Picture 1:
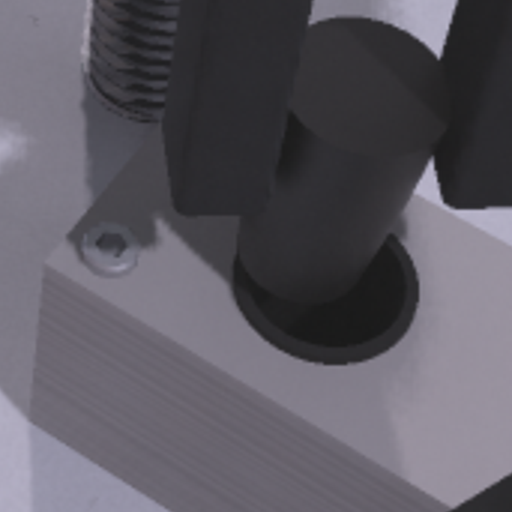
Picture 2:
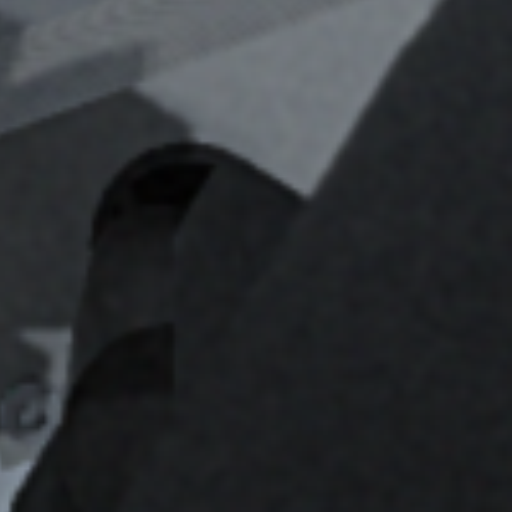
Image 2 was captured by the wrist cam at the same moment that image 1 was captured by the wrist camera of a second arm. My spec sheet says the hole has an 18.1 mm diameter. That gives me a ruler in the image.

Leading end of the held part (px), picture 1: [299, 249]
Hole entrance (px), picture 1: [326, 278]
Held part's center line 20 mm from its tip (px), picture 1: [341, 146]
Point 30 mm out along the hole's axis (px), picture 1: [368, 120]
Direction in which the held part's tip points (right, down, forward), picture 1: [-0.07, 0.64, 0.76]
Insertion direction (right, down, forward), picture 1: [0.02, 0.65, 0.76]
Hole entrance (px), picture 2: [188, 245]
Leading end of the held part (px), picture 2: [157, 275]
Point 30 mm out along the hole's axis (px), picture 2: [191, 415]
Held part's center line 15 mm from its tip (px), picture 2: [163, 345]
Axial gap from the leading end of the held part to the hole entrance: 3 mm
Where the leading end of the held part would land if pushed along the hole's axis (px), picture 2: [157, 260]
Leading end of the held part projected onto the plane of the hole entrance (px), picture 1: [296, 264]

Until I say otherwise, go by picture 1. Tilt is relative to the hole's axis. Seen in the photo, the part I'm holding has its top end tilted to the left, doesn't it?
No

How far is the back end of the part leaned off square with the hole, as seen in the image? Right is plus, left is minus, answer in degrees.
5°

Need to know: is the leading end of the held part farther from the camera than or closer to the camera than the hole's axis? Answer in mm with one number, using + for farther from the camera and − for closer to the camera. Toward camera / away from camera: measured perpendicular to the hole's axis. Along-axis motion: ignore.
1
